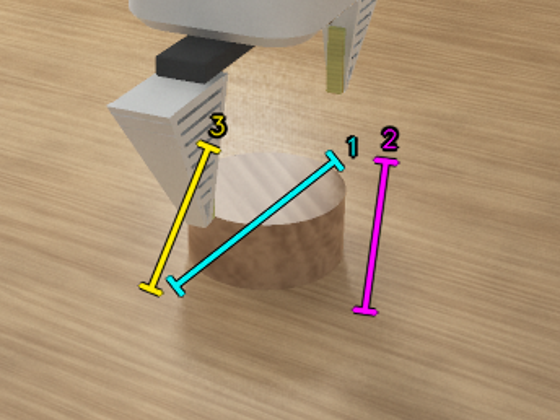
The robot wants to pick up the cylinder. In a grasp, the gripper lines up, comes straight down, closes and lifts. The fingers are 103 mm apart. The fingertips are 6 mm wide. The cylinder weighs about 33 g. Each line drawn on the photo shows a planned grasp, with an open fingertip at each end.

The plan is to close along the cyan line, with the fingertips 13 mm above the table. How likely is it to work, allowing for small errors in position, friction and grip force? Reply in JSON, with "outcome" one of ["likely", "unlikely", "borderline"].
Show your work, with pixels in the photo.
Open fingertips: (175, 286) and (335, 160)
Way in: clear.
The fingers overlap it by 11 mm from their tips.
Width at the pads: 53 mm
Once gripped, the pads press on it head-on.
Weight: about 33 g
Center of mass: (265, 218), 0 mm horizontally from the middle of where it's gripped
The pads can hold that.
Answer: {"outcome": "likely"}
